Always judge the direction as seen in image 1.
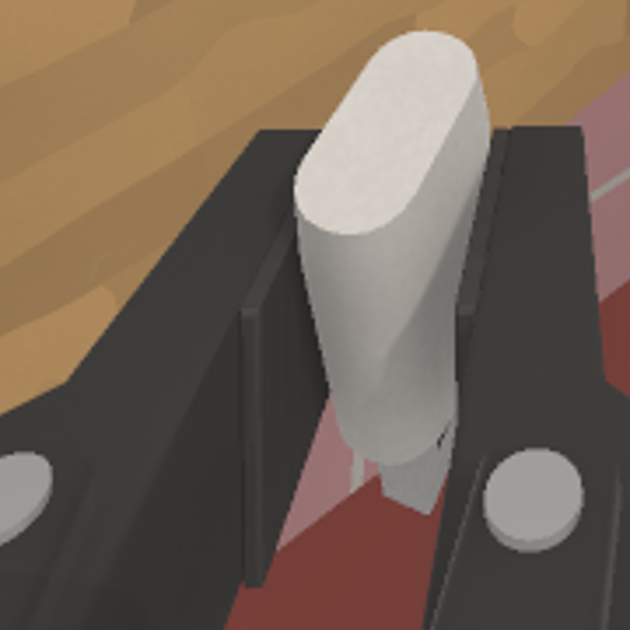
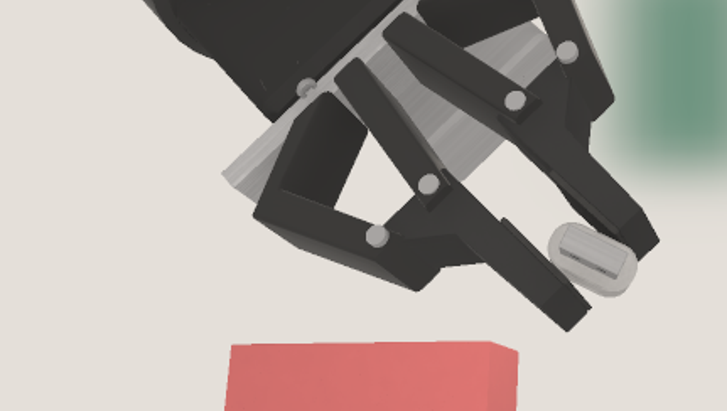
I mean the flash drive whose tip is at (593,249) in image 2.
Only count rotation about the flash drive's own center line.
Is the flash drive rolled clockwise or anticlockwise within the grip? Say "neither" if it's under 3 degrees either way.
clockwise
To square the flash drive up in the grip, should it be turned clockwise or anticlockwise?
anticlockwise
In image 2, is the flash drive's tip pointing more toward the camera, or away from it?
toward
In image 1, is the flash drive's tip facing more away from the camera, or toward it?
away
